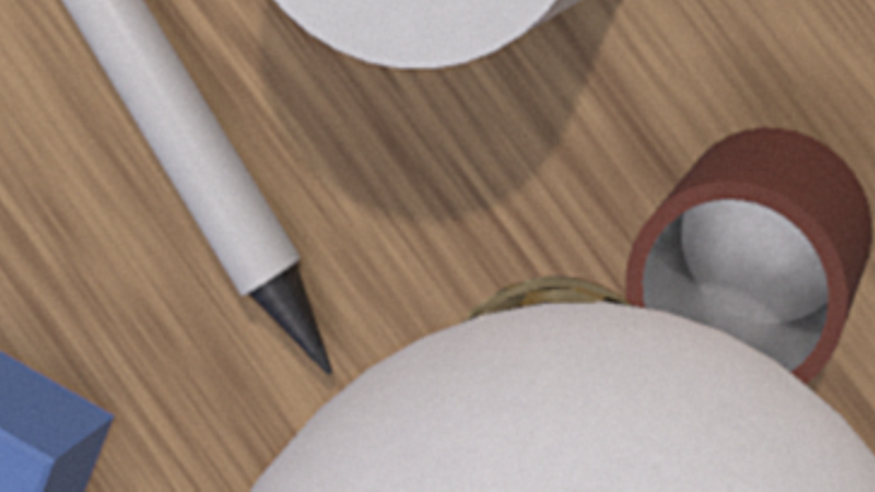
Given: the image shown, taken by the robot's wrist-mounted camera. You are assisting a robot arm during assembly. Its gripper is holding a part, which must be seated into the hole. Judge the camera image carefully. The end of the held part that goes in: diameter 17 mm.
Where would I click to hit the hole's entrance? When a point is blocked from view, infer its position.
(734, 293)
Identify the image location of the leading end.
(553, 382)
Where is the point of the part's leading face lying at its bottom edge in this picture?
(554, 484)
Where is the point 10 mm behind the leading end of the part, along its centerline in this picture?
(557, 443)
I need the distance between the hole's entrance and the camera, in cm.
16.6 cm
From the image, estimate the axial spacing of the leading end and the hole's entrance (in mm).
40.9 mm
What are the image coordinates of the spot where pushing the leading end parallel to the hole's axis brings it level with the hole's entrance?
(680, 217)
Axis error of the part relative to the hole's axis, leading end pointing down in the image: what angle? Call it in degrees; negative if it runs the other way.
0
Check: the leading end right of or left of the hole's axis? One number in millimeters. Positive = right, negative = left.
-5.4
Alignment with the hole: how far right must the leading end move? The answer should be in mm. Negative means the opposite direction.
5.4
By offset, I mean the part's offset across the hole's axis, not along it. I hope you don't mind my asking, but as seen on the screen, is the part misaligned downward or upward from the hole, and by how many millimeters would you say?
Upward, 7.1 mm
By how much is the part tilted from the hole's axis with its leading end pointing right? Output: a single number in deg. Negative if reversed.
-19
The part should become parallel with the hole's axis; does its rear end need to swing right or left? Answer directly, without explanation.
Left
